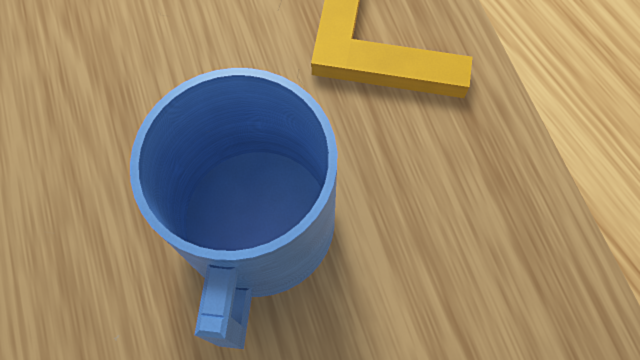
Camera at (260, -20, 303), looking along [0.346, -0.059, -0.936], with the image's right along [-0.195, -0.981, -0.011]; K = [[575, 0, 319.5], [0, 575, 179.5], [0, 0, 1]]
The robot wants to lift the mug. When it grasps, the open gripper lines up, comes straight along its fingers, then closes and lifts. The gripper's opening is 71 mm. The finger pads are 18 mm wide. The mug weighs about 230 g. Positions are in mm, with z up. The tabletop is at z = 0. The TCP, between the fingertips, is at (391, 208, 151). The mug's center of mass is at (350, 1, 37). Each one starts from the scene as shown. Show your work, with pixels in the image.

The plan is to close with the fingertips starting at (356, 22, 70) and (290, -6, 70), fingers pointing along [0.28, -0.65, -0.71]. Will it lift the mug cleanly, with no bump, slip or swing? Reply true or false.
Open fingertips: (187, 184) and (276, 322)
Their height above the table: 70 mm
Way in: a finger hits the mug at (135, 194).
Answer: false

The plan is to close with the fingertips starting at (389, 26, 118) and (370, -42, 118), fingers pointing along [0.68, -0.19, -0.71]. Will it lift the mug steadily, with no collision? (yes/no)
Open fingertips: (137, 60) and (327, 71)
Their height above the table: 118 mm
Way in: clear.
Between the pads: nothing. They close 34 mm short of it.
Answer: no

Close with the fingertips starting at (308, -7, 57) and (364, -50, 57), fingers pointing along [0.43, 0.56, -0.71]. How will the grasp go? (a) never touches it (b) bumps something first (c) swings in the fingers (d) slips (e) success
Open fingertips: (274, 284) and (345, 147)
Their height above the table: 57 mm
Way in: clear.
The fingers overlap it by 20 mm from their tips.
They meet a corner or a slope.
That's too steep for friction to hold.
Answer: d

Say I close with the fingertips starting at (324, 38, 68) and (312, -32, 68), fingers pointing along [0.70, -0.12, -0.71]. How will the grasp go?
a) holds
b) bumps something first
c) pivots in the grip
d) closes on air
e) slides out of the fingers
Open fingertips: (159, 263) and (330, 259)
Their height above the table: 68 mm
Way in: clear.
The fingers overlap it by 20 mm from their tips.
Width at the pads: 26 mm
Once gripped, the pads press on it head-on.
Weight: about 230 g
Center of mass: (247, 209)
The pads can hold that.
Answer: a
